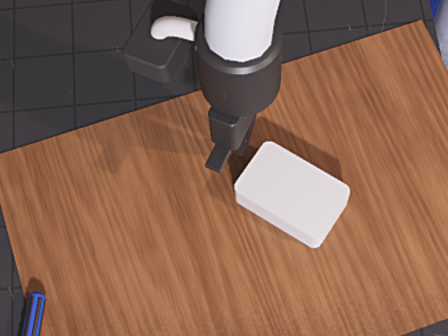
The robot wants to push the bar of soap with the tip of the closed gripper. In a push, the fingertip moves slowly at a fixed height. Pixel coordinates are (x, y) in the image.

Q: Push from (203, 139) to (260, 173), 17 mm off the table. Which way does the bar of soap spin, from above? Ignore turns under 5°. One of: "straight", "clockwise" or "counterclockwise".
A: straight
